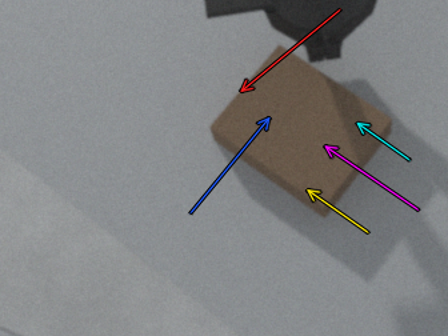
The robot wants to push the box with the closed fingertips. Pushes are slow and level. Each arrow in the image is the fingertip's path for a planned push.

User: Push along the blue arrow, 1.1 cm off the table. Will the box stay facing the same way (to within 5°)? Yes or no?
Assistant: No
